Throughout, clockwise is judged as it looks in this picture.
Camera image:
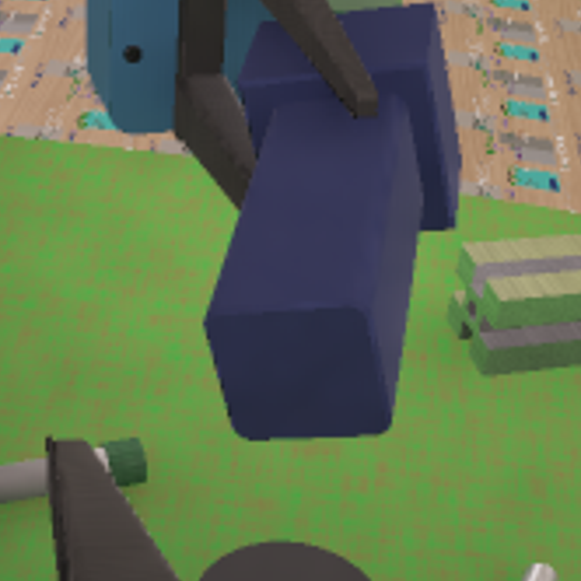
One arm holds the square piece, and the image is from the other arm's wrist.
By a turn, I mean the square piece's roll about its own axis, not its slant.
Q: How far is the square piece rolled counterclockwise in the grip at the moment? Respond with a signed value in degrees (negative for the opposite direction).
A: +17.2

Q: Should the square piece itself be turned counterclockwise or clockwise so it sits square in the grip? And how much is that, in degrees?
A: 17.2° clockwise
